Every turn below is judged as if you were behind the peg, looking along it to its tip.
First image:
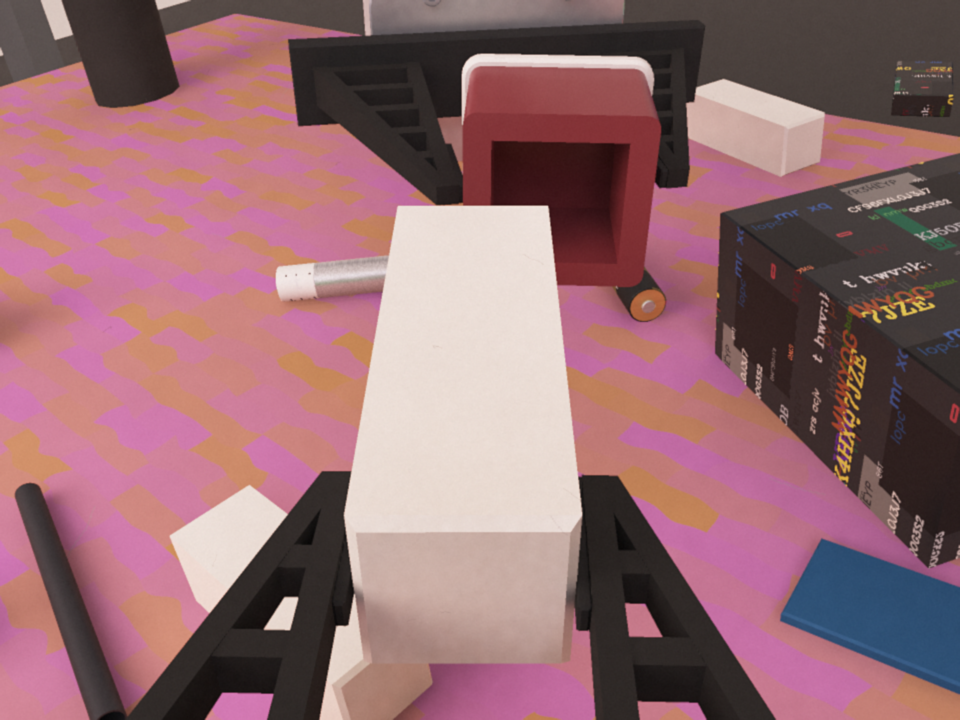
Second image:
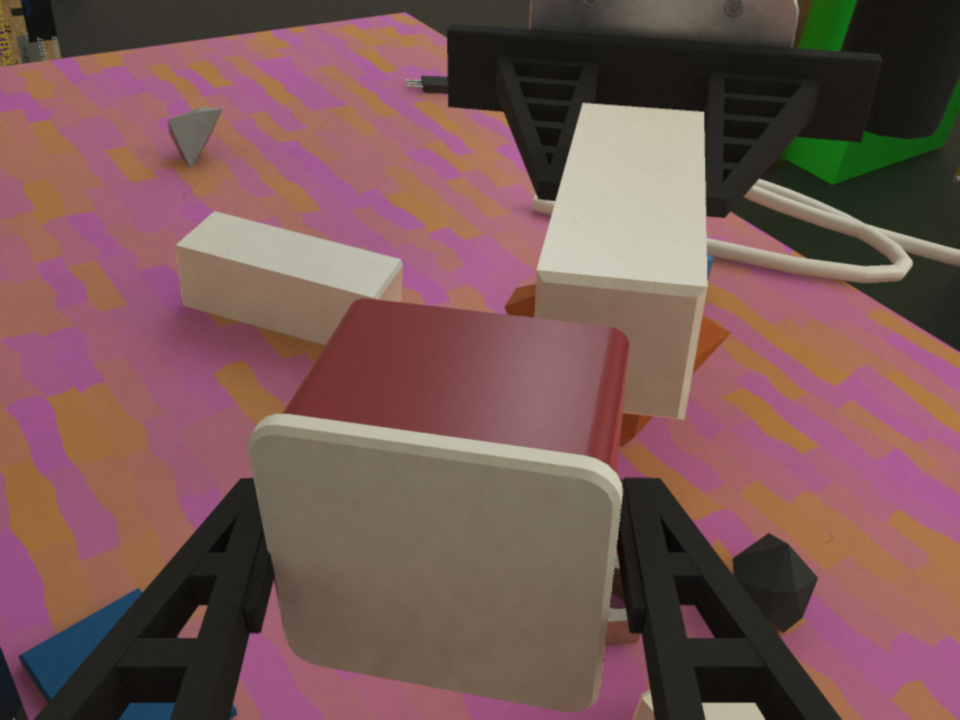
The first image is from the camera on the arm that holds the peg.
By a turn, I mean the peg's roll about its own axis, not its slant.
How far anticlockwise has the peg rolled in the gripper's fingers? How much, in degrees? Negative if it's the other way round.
0
